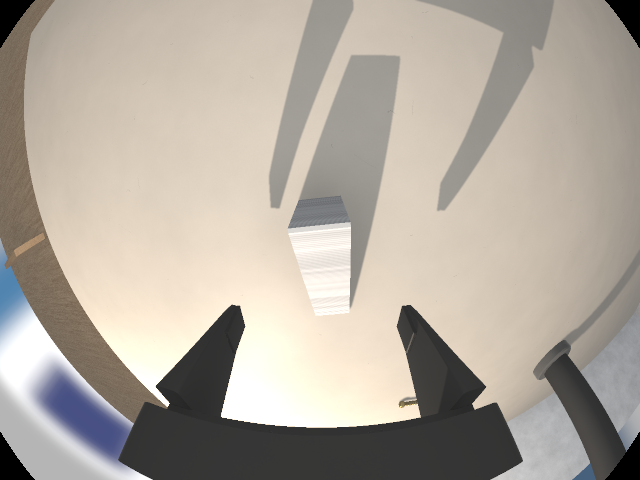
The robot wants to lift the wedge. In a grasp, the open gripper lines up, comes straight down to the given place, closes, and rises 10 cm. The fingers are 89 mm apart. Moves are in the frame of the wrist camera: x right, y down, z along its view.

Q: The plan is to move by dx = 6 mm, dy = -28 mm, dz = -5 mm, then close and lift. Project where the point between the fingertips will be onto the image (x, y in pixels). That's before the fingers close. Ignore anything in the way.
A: (333, 270)

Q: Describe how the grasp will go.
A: It's held firmly, and lifts cleanly.

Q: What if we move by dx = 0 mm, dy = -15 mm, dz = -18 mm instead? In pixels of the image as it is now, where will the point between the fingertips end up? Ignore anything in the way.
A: (320, 301)

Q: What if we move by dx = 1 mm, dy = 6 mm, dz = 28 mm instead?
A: (323, 314)

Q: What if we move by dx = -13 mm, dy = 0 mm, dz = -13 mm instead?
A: (294, 327)

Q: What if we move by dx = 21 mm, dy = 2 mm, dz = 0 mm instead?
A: (358, 321)

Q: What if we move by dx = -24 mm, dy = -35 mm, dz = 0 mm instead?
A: (276, 256)

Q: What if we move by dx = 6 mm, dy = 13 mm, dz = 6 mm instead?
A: (331, 335)

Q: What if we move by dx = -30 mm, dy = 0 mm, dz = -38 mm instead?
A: (247, 347)

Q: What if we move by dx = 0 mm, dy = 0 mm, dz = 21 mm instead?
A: (320, 308)
